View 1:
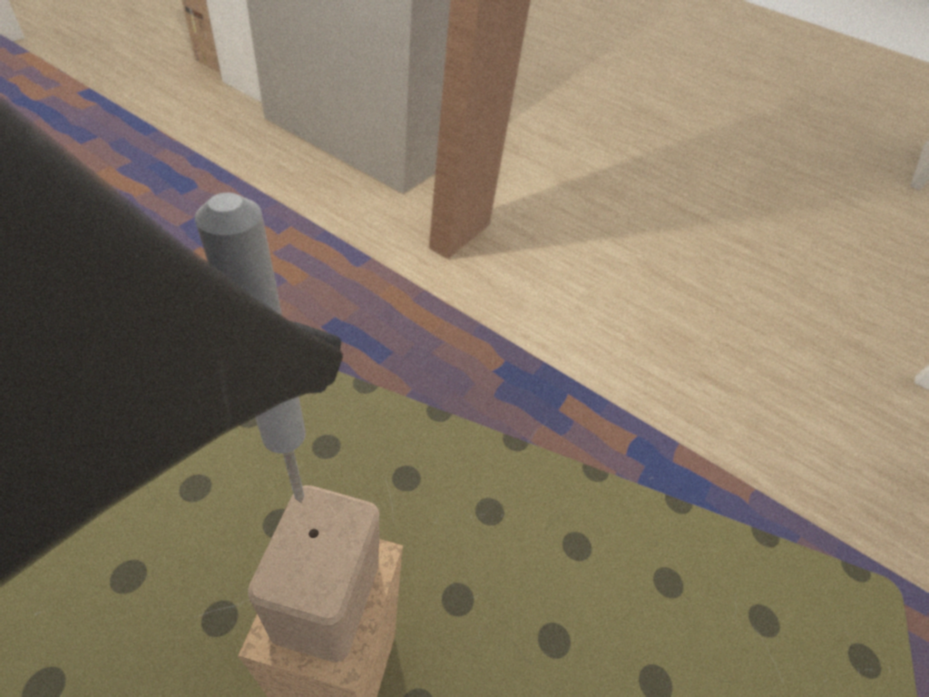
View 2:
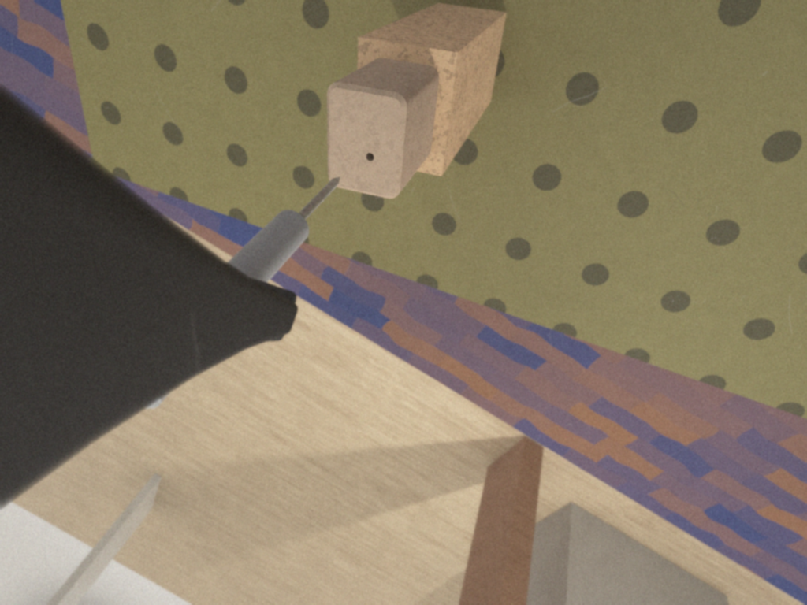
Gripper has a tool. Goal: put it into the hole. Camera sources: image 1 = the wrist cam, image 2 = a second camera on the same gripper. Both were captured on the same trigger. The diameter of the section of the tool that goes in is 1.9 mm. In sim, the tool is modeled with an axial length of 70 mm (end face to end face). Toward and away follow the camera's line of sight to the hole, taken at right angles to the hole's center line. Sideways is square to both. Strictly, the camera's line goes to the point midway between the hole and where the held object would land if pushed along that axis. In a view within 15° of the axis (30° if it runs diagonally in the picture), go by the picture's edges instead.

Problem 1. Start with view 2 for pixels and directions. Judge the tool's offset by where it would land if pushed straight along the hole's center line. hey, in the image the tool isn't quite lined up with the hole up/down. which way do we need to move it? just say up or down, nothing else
down
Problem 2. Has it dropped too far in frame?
No
